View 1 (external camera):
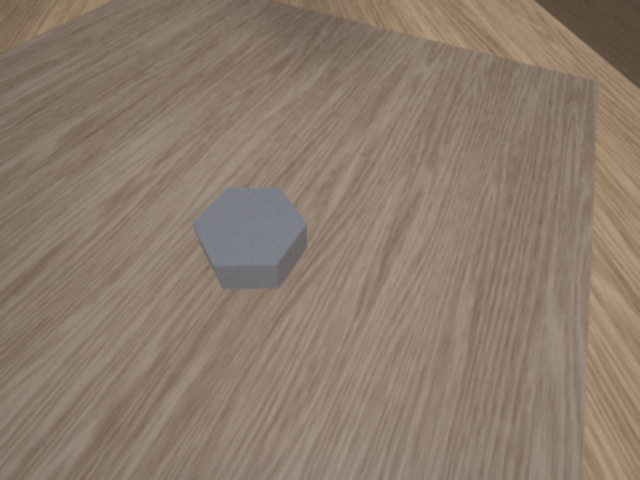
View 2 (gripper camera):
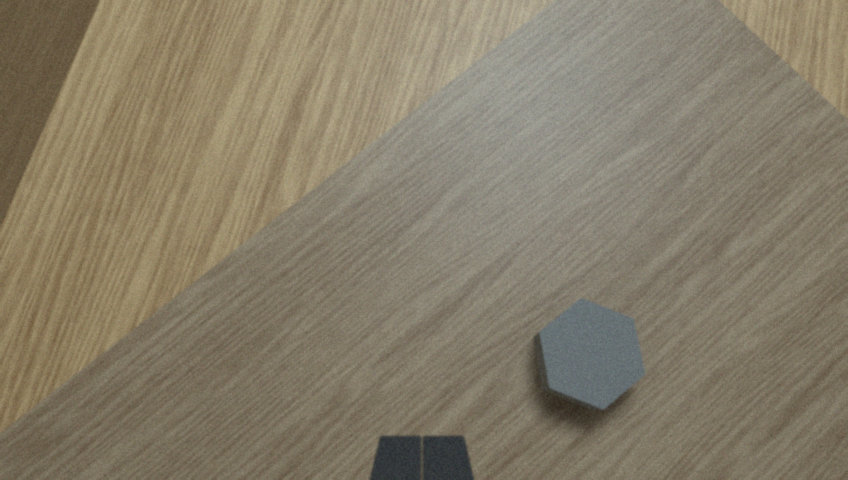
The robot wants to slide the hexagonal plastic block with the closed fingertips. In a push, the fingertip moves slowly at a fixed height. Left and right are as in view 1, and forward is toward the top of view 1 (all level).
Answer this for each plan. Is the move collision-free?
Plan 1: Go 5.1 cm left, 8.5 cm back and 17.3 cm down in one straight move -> No
